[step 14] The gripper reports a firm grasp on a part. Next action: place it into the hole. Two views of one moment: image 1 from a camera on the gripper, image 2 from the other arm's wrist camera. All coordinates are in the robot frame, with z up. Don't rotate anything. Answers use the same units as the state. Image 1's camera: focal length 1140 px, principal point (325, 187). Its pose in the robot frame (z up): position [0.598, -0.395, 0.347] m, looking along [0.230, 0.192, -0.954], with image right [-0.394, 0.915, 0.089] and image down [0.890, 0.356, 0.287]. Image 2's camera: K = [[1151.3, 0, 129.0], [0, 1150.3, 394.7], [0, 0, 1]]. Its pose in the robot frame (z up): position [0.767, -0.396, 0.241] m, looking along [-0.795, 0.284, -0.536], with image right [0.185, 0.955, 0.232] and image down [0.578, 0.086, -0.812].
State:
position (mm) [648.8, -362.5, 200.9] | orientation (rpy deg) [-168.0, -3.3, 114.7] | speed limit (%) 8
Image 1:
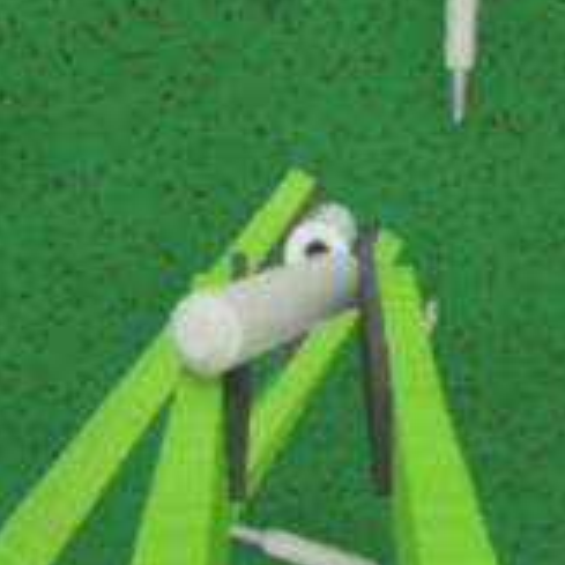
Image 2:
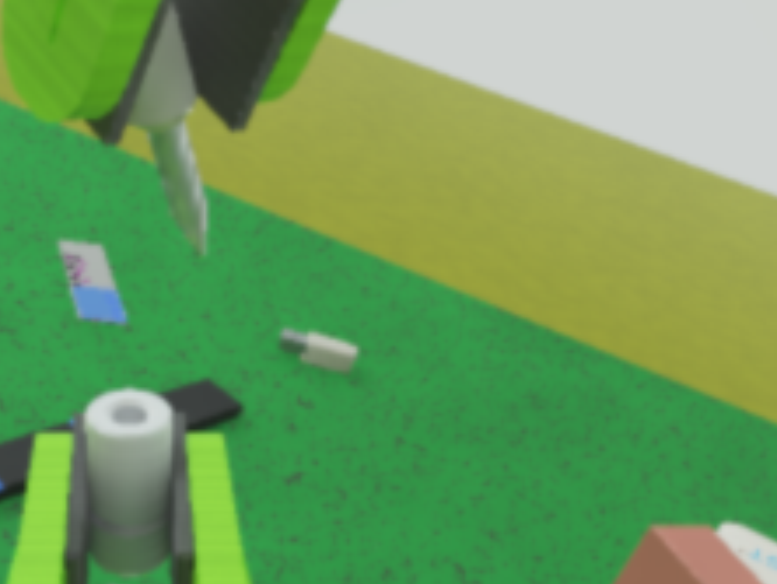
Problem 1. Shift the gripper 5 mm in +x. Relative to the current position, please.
[5.0, 0.0, 0.0]

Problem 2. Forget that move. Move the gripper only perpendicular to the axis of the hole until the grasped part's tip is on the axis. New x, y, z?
[655.8, -372.8, 199.0]
